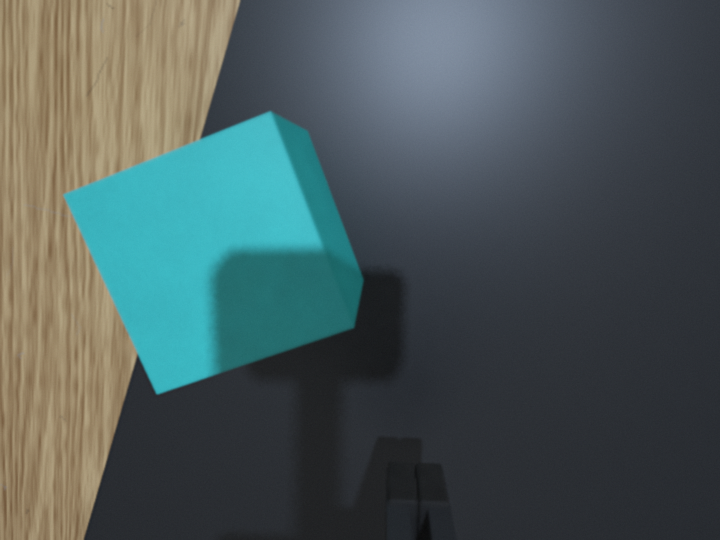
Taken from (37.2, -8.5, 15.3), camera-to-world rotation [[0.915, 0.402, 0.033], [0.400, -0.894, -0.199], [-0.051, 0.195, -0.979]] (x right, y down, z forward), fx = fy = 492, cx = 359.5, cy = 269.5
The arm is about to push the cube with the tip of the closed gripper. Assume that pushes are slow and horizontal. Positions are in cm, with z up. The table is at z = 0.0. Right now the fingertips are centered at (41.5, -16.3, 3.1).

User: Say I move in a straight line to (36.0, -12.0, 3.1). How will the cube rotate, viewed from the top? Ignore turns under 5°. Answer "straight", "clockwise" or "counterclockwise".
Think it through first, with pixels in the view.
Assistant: The push goes from (413, 496) to (285, 281).
In the view, it goes mostly up.
The center of mass is at (242, 245). Projected to the push's height, it's at (235, 248).
The push's line passes right of the center of mass.
Pushing up, right of the center of mass, turns it counterclockwise.
Answer: counterclockwise
